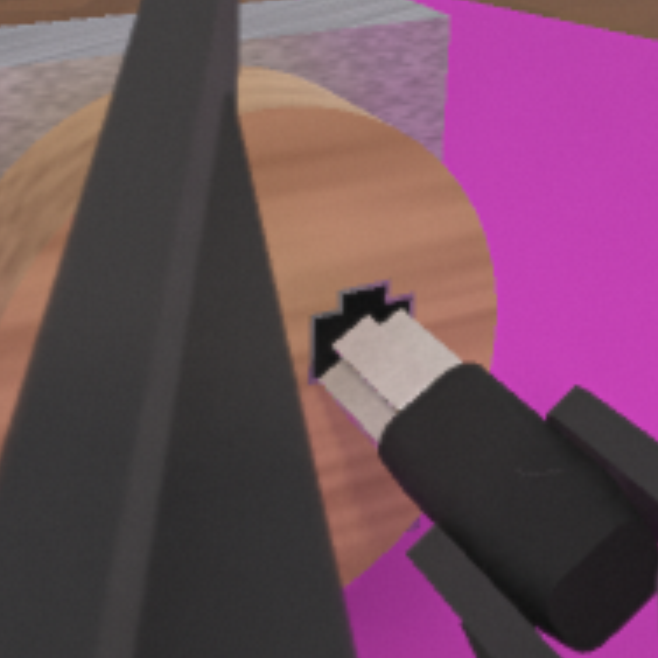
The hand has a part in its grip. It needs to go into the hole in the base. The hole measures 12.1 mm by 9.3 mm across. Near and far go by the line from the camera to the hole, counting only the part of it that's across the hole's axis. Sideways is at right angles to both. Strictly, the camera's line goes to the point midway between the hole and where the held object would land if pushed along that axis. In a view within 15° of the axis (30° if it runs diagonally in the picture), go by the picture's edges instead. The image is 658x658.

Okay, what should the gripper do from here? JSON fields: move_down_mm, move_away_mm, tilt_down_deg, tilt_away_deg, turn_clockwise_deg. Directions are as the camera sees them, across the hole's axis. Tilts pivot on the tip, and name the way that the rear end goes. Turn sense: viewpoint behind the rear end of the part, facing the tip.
{"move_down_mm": -1.3, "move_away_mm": -0.5, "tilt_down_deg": -3, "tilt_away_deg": 3, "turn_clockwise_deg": 34}
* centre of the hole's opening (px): [362, 337]
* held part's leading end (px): [373, 362]
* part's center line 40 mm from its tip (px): [589, 568]
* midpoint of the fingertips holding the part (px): [509, 494]
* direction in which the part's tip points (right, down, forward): [-0.44, -0.26, 0.86]
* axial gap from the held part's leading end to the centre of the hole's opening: 3 mm
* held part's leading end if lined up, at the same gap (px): [378, 350]
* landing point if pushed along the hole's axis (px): [357, 349]
